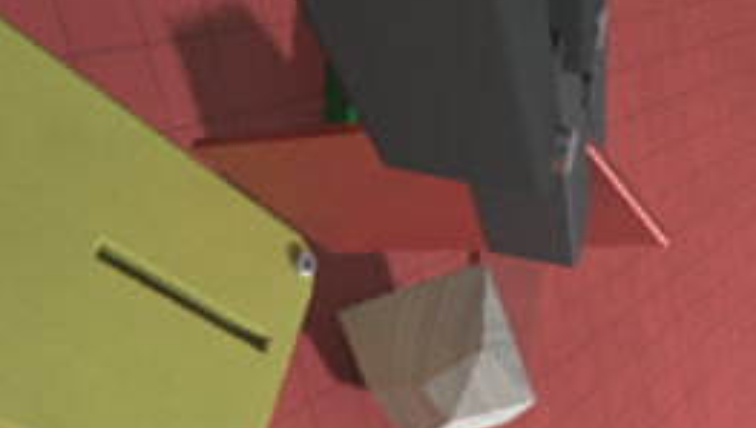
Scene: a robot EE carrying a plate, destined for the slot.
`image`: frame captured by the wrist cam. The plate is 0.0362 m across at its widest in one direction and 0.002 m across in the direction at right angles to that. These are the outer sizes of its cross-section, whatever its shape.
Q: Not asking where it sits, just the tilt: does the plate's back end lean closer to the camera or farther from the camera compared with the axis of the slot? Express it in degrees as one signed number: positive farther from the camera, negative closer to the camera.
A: 0
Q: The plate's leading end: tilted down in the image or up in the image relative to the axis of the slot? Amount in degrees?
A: 0 deg
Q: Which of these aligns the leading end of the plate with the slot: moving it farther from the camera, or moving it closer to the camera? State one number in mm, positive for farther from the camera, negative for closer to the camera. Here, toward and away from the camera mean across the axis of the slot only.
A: -16.9
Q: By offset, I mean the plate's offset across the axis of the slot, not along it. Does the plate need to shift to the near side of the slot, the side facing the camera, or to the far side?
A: near
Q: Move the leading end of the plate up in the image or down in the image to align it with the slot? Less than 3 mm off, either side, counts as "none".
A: Down
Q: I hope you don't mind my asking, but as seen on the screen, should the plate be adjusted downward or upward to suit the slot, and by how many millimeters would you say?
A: Downward, 16.7 mm
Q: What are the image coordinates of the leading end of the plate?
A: (267, 200)
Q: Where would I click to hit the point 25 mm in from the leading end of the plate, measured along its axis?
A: (377, 193)
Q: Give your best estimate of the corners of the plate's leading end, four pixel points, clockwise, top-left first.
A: (193, 138), (334, 243), (331, 253), (189, 148)
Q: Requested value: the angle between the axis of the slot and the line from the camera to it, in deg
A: 41
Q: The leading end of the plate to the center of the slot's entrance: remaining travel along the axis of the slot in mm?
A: 1.8 mm
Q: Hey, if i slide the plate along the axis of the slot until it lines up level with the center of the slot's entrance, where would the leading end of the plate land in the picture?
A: (260, 200)
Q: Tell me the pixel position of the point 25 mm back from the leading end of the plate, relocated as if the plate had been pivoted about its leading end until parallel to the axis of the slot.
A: (377, 193)
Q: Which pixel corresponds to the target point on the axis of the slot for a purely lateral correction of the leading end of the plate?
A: (198, 300)
